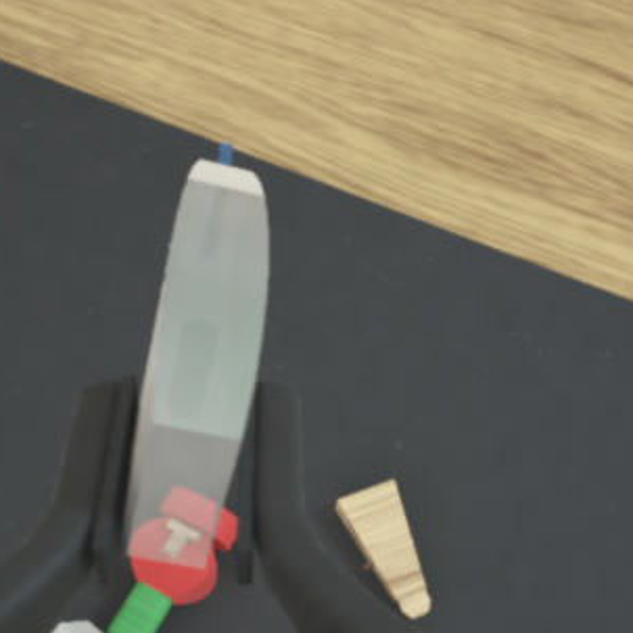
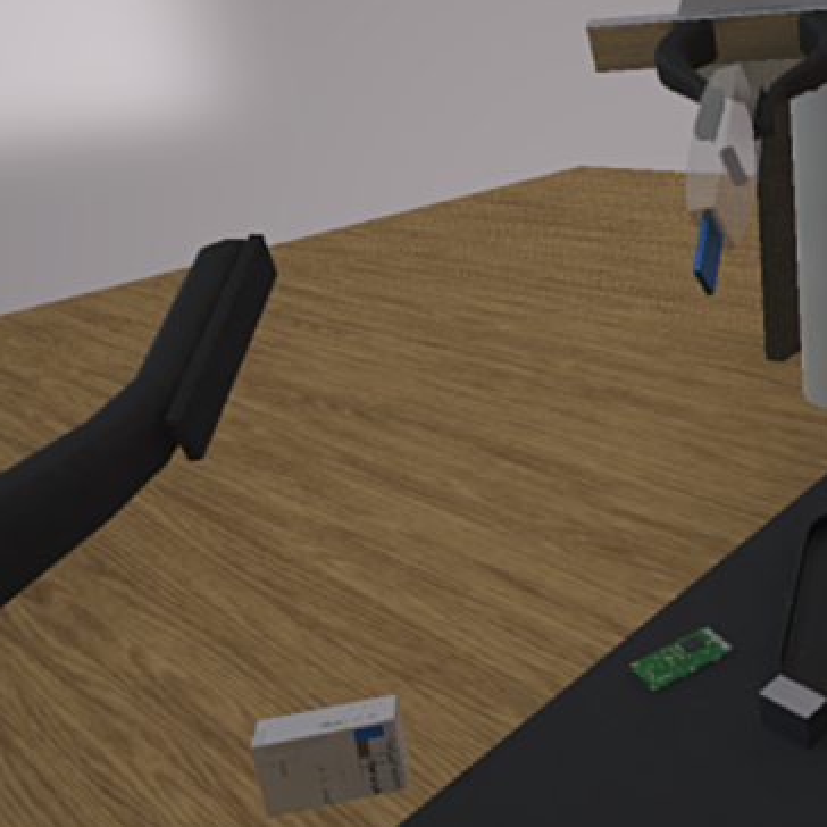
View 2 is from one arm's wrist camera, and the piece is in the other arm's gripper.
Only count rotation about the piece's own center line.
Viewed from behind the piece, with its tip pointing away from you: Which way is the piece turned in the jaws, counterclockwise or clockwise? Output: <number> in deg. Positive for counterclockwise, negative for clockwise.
-14
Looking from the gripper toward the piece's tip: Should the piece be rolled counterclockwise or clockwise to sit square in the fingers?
counterclockwise
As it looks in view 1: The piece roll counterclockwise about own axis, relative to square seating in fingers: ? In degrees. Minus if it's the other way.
-14
